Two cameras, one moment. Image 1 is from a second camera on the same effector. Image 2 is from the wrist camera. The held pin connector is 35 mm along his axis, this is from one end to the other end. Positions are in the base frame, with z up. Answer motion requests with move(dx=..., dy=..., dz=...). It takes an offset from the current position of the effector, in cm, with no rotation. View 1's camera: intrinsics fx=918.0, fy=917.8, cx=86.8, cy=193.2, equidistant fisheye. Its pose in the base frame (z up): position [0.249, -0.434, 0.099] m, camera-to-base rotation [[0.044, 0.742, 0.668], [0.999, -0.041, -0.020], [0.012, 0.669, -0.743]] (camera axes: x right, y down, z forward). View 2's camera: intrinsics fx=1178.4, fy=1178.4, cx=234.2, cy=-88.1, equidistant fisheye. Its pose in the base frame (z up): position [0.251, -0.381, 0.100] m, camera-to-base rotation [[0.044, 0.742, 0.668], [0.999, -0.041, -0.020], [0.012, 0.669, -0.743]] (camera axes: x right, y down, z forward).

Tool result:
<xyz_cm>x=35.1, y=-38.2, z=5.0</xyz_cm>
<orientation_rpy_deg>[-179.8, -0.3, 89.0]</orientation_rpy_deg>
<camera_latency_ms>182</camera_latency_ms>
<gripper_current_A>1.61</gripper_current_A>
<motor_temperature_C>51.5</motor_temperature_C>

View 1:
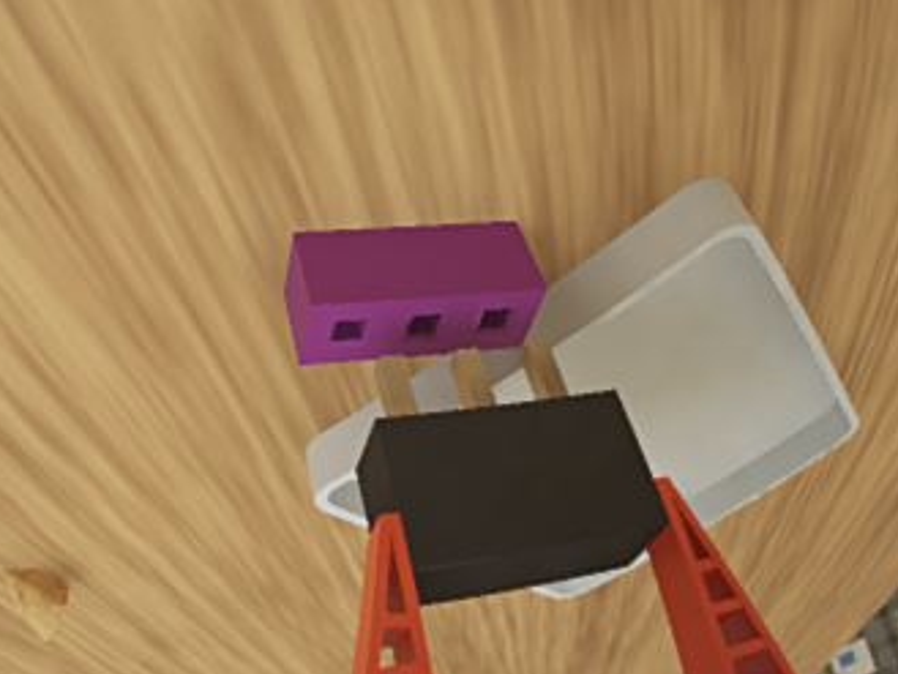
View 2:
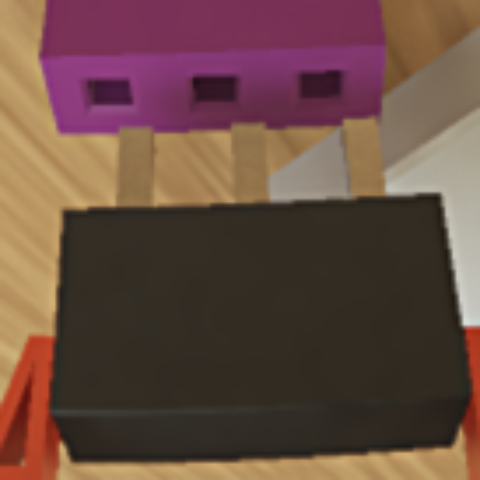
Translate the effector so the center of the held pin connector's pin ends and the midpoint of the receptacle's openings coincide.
move(dx=0.2, dy=-0.4, dz=-0.7)
